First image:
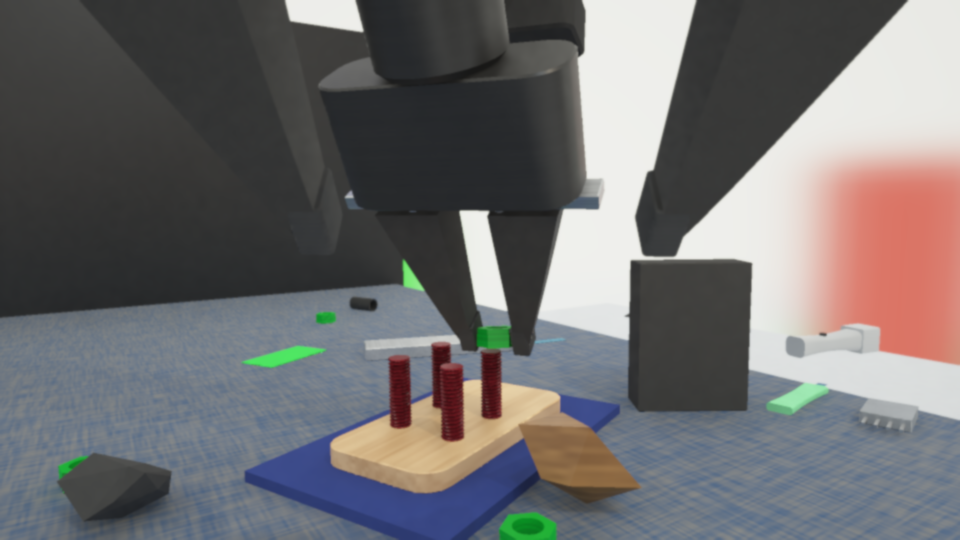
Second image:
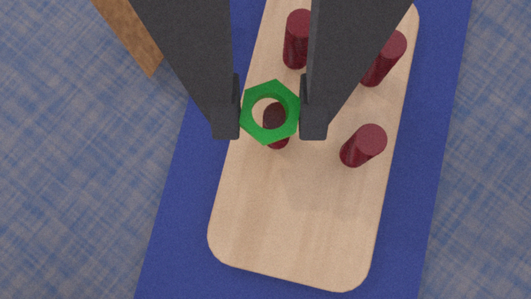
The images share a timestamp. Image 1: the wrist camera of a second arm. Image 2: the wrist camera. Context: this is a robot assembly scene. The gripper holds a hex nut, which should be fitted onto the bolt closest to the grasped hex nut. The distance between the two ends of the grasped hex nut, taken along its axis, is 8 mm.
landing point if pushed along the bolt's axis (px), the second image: [268, 117]
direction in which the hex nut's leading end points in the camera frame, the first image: [0.03, 1.00, 0.00]
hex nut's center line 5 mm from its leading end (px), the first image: [497, 335]
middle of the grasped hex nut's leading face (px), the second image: [268, 115]
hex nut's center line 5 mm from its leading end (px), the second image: [269, 112]
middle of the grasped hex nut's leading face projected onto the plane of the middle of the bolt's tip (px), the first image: [497, 351]
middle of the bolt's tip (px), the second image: [278, 116]
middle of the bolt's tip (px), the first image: [491, 350]
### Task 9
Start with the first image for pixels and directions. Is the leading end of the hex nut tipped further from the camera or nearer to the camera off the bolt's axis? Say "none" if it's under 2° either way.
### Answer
nearer
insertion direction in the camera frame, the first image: [0.01, 0.99, 0.10]
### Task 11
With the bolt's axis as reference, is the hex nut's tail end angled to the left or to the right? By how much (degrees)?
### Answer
left, 1.1°
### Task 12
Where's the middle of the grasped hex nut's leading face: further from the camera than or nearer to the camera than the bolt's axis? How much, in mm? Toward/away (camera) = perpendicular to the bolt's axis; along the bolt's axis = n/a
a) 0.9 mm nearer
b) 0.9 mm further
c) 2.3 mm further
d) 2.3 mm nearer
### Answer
a
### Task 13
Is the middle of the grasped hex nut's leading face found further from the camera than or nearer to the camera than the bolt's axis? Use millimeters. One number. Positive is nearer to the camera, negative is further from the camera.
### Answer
0.9
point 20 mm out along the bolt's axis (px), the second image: [281, 98]
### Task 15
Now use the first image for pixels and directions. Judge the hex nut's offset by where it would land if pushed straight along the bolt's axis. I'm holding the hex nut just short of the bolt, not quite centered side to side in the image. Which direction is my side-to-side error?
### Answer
Rightward.
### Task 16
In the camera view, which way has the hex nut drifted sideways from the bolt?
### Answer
To the right
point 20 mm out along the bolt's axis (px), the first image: [490, 307]
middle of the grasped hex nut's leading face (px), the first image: [497, 346]
